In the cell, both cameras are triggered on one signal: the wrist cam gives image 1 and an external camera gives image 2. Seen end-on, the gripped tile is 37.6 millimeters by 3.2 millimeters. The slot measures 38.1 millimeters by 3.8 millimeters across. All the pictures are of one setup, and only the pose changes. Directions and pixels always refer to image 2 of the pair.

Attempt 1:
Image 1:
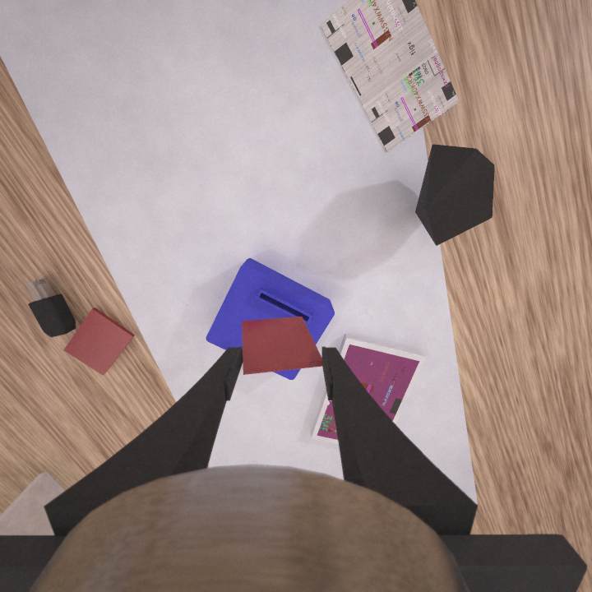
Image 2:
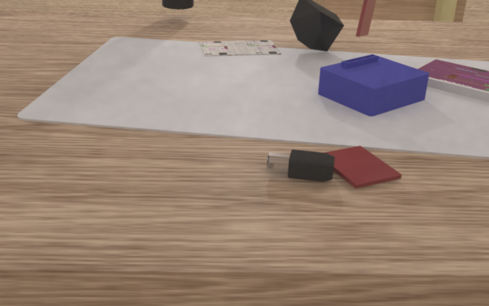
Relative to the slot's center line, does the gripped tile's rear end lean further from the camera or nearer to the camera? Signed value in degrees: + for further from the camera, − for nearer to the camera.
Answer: 9

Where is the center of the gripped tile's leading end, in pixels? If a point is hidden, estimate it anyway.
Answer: [362, 35]

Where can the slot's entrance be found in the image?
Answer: [360, 58]

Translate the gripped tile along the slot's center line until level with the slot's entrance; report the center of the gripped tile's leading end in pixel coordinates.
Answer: [359, 60]

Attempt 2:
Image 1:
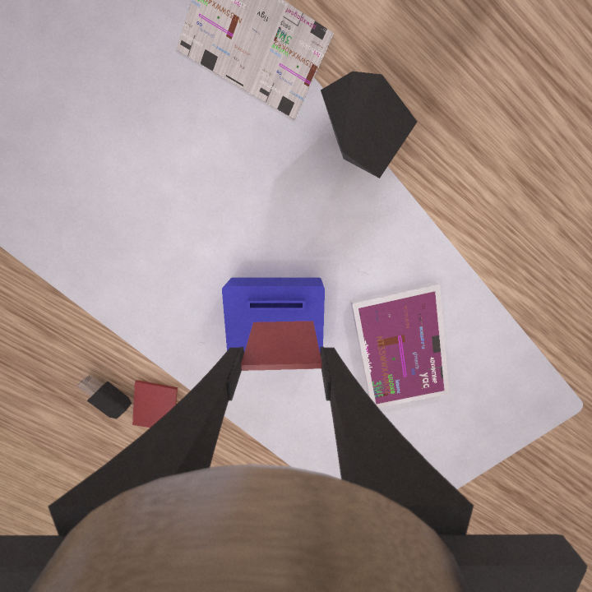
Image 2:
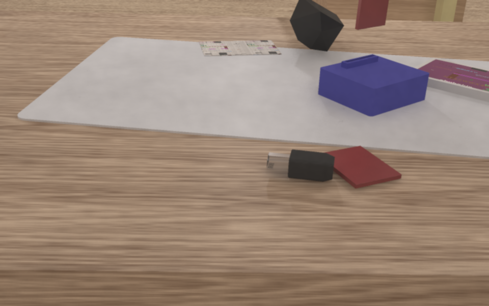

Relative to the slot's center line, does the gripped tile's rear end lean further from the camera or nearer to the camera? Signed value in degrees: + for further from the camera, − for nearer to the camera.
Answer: 1

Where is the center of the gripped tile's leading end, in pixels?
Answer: [370, 27]

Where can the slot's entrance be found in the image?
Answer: [360, 58]

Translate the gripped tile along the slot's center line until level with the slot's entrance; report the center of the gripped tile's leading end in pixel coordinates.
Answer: [366, 57]

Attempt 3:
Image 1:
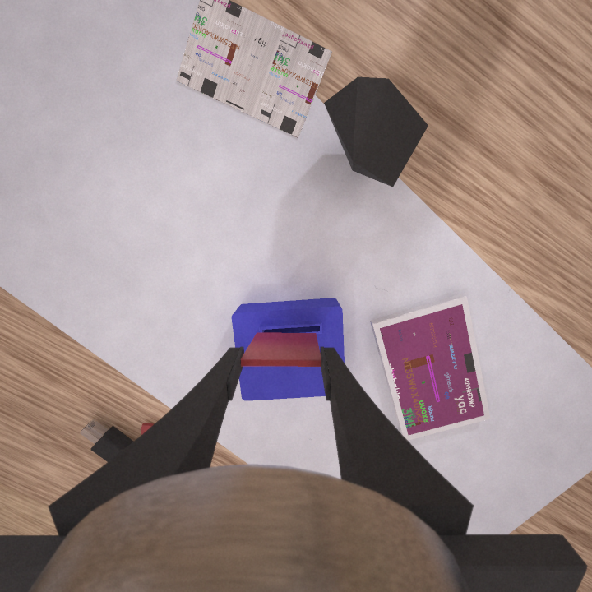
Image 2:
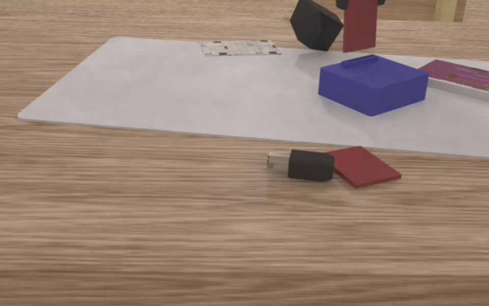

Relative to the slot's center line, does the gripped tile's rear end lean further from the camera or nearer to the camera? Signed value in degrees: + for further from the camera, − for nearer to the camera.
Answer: 3

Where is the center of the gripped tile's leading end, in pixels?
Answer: [359, 49]

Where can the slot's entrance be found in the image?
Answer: [360, 58]

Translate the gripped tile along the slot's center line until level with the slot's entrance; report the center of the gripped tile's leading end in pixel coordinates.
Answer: [358, 58]
